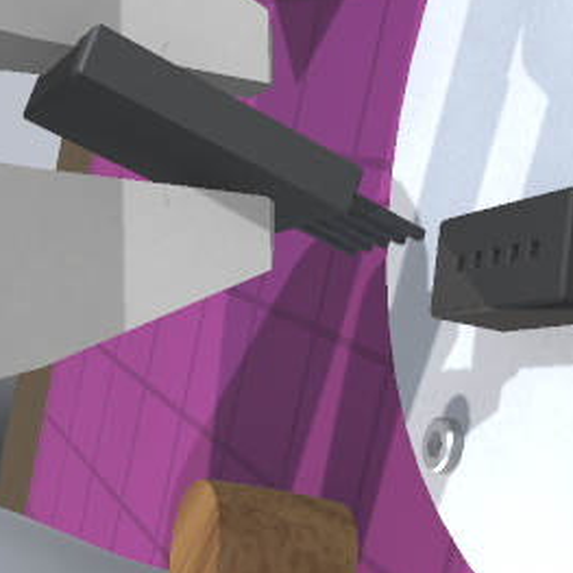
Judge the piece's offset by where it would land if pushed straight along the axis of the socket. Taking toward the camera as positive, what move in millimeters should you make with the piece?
3.7 mm
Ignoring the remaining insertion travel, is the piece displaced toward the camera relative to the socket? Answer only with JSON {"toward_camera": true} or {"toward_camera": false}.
{"toward_camera": false}
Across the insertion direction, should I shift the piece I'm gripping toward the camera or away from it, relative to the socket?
I should shift it toward the camera.
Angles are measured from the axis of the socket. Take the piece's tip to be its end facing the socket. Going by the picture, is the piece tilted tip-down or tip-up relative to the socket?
tip-down
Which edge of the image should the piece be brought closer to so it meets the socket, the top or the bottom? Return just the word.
top
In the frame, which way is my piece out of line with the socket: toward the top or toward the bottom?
bottom
